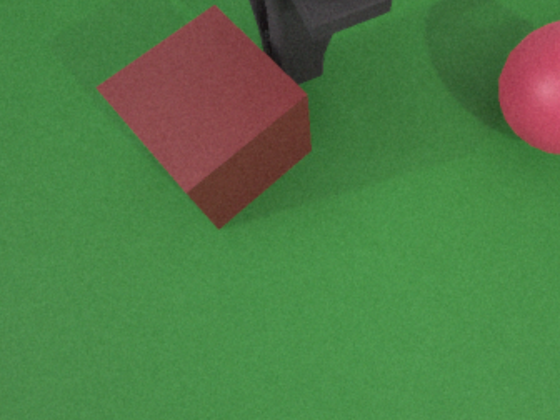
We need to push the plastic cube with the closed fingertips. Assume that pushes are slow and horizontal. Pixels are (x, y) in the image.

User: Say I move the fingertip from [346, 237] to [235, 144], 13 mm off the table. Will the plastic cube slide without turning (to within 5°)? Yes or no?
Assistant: Yes
